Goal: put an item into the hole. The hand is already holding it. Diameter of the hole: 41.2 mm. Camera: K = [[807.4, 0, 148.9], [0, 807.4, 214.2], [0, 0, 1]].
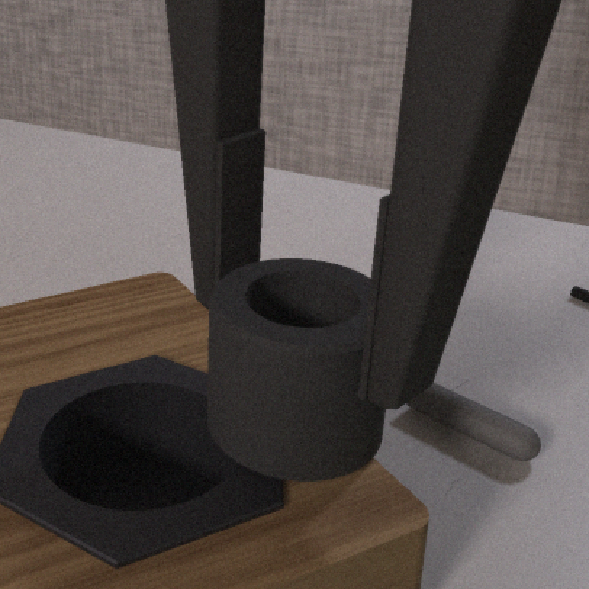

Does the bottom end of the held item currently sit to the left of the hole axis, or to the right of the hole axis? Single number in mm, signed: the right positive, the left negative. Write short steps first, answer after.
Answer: Lower end at (293, 420), hole at (139, 439)
Gap along the axis ≈ 0.9 mm
Pushed straight in, it lands at (293, 424)
Its miss has a component of 153.8 px to the right
Scale that way ≈ 4.86 px/mm
Offset = 153.8 / 4.86 = 31.6 mm
Final answer: 31.6

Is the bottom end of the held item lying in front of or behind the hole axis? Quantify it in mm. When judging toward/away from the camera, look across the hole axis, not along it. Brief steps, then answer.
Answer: Lower end at (293, 420), hole at (139, 439)
Gap along the axis ≈ 0.9 mm
Pushed straight in, it lands at (293, 424)
Its miss has a component of 18.6 px away from the viewer
Scale that way ≈ 3.01 px/mm
Offset = 18.6 / 3.01 = 6.2 mm
Final answer: Behind, 6.2 mm

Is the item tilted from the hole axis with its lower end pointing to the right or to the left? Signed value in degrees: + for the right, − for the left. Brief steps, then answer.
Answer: Lower end at (293, 420)
20 mm back along its center line: (299, 338)
If it were straight, that would be at (296, 336)
The difference has a component of 2.0 px to the right
At about 5.1 px/mm, that's 2.0 / 5.1 = 0.4 mm
Its tail end leans asin(0.4 / 20) = 1° that way, so its lower end points to the left
Final answer: -1

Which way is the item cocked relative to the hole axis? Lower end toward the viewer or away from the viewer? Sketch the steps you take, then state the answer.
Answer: If it were straight, the item would be seen about 54° from end-on
It's seen about 52° from end-on
Its tail end leans 54 - 52 = 2° toward the viewer, so its lower end points away from the viewer
Final answer: Away

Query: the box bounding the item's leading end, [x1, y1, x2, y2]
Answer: [207, 370, 382, 481]

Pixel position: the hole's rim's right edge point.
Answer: (240, 441)

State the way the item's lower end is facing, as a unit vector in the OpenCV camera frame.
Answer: [0.01, 0.91, 0.41]

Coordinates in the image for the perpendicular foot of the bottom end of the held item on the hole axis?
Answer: (139, 435)
